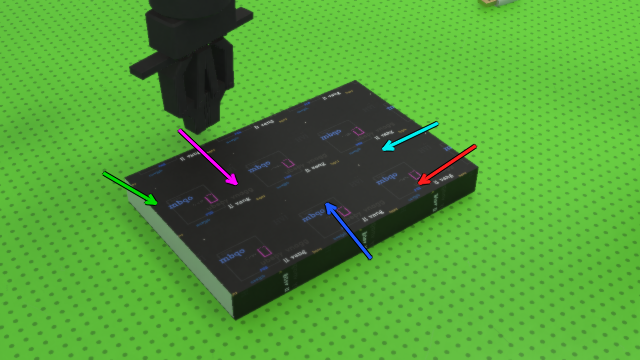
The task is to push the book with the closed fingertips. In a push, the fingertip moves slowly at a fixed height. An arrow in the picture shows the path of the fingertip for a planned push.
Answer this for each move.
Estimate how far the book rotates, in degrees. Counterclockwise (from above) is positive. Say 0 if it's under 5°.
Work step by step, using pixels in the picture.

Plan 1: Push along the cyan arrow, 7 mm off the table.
Center of mass: (303, 184)
Path: (436, 123) to (384, 148)
Looking along the push, its line passes 1 mm right of the center of mass.
That leaves almost no lever to turn it.
Answer: 0
